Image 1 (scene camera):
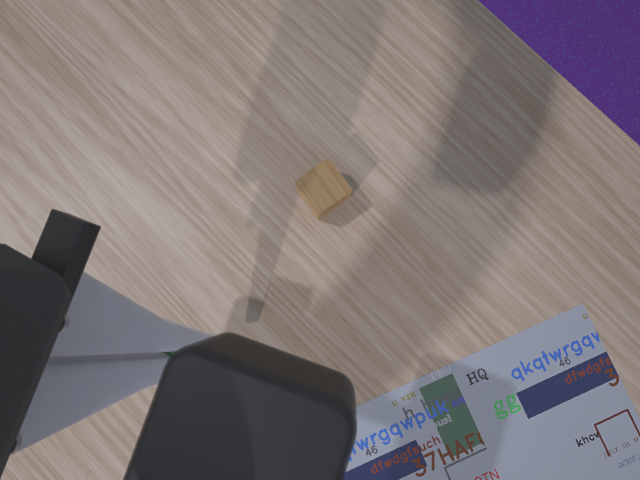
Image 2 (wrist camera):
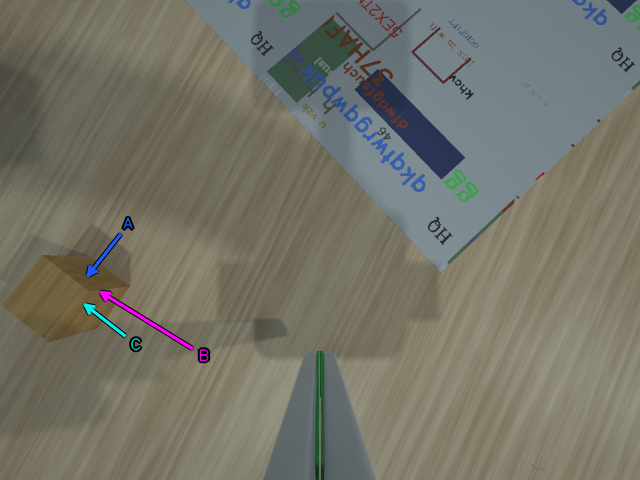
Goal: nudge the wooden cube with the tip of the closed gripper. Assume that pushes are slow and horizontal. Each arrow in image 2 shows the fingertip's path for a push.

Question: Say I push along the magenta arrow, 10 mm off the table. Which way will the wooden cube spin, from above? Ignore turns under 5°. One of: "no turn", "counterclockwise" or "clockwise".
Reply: counterclockwise
